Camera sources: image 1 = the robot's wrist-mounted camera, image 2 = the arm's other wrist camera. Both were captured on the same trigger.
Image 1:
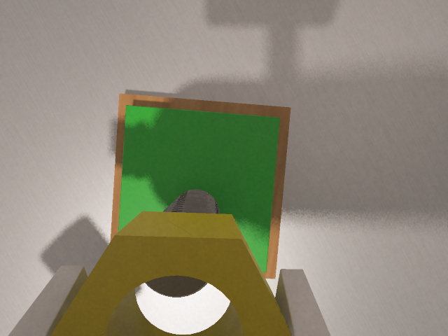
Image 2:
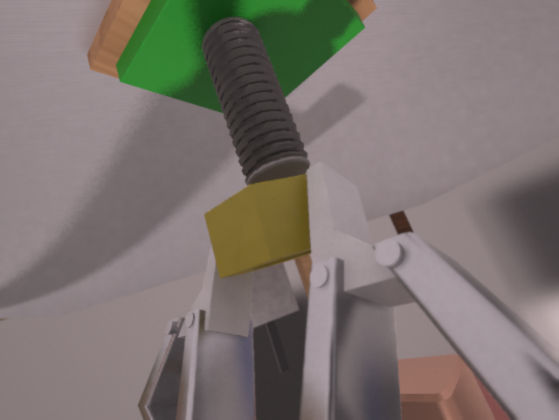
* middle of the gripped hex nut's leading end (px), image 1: (184, 287)
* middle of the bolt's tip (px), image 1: (176, 258)
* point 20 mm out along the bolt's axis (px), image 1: (159, 295)
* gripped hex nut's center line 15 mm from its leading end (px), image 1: (178, 324)
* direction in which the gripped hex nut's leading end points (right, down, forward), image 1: [-0.06, -0.05, 1.00]
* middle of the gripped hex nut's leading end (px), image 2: (270, 199)
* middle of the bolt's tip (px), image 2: (279, 177)
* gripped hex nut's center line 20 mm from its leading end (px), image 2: (287, 257)
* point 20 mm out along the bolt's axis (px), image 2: (299, 231)
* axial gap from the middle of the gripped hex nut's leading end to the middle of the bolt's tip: 6.9 mm
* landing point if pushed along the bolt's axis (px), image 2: (263, 181)
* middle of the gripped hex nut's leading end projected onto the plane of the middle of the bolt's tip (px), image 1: (187, 275)
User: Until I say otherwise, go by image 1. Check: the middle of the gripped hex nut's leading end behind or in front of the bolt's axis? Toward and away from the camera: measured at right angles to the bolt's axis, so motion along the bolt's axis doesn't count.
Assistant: behind
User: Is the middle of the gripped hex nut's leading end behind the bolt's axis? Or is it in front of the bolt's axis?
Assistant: behind
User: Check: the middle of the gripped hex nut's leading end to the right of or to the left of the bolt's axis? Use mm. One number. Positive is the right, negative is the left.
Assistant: 4.7
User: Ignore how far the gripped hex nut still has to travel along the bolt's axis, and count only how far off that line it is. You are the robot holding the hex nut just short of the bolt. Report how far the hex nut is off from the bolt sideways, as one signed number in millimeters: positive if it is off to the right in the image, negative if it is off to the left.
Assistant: +4.7 mm
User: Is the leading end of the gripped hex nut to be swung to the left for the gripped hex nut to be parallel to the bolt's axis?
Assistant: no
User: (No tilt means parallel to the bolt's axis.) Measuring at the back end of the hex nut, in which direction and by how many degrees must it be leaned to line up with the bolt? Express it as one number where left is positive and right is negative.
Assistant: +3°
